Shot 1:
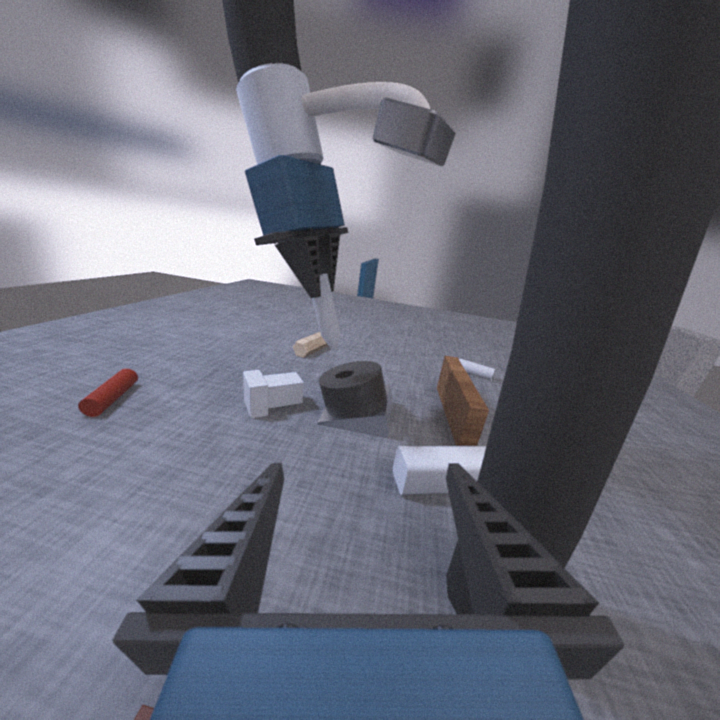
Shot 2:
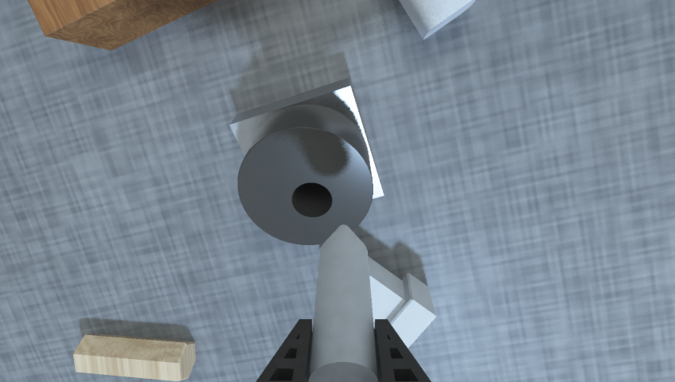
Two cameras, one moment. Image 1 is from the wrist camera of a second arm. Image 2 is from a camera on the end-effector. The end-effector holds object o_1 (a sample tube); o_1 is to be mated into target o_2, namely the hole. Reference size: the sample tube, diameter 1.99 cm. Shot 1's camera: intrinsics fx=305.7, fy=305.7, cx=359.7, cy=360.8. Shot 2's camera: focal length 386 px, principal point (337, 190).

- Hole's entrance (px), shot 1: (344, 374)
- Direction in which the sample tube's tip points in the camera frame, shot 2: [0.01, -0.50, 0.87]

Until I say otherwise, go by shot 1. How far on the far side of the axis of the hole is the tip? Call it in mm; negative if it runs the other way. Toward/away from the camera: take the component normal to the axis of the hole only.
-17.7

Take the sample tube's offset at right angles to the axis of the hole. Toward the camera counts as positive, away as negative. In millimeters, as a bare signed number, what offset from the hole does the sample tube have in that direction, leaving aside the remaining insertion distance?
17.7
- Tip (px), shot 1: (334, 349)
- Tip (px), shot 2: (343, 229)
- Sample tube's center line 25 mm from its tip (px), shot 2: (343, 266)
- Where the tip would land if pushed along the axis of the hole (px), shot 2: (343, 189)
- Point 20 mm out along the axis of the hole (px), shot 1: (340, 357)
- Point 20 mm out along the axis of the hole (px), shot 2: (309, 221)
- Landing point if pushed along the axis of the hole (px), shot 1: (342, 381)
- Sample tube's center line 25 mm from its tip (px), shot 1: (329, 326)
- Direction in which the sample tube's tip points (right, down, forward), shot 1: [0.20, 0.92, 0.33]

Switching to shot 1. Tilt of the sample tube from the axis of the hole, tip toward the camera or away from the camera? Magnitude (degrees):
0°
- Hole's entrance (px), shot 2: (312, 200)
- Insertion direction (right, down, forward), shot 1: [0.20, 0.92, 0.34]

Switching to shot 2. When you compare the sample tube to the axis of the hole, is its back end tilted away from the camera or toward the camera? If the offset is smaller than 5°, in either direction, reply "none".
none

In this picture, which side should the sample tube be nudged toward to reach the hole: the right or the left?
It should be nudged toward the left.

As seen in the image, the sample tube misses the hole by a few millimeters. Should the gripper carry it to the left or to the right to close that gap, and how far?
To the left, 16.4 mm
